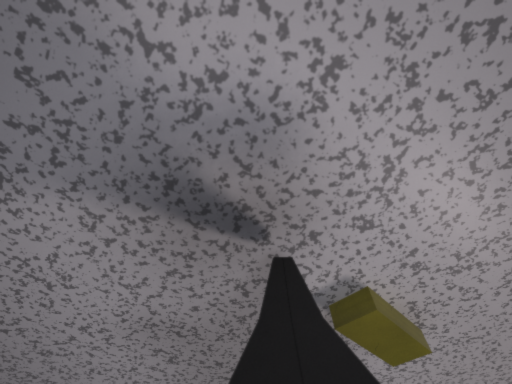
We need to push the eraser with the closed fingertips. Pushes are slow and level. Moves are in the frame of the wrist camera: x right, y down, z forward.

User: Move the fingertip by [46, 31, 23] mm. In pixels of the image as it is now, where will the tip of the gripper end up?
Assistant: [377, 316]

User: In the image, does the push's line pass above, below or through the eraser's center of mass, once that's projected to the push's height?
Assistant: Above it

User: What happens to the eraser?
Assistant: It slides, and turns clockwise by about 10° (seen from above).

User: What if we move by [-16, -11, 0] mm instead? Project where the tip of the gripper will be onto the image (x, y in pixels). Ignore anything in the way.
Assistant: [241, 233]

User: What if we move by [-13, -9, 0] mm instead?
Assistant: [248, 237]
